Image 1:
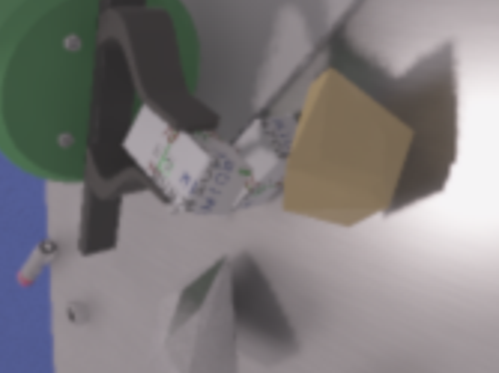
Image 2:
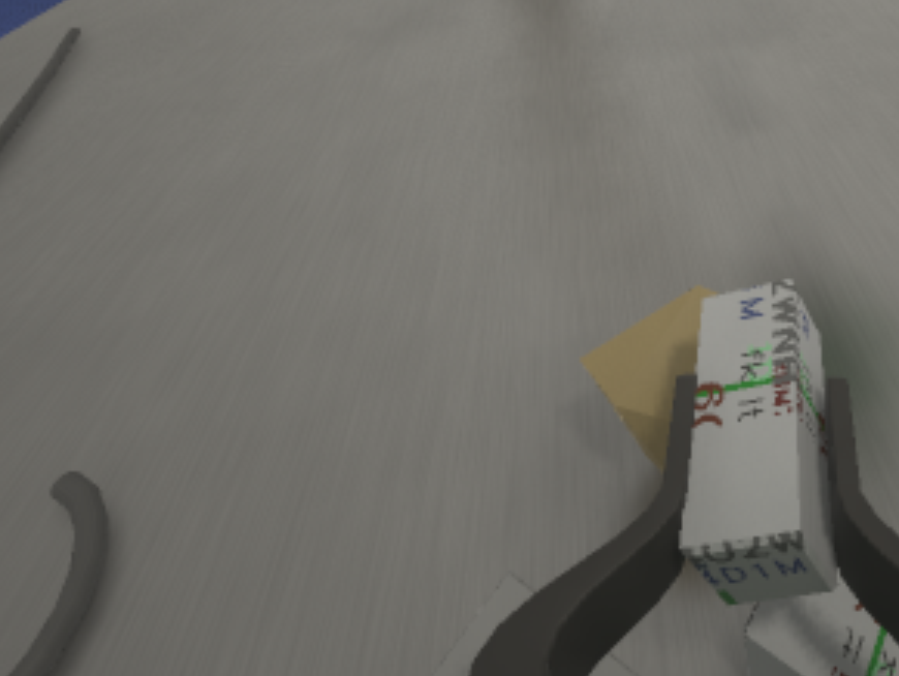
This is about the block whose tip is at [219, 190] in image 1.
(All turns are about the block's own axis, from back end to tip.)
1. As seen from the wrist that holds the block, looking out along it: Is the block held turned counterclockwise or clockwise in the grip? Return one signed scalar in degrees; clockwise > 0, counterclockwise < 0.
-20
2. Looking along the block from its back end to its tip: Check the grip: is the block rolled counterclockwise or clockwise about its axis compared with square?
counterclockwise
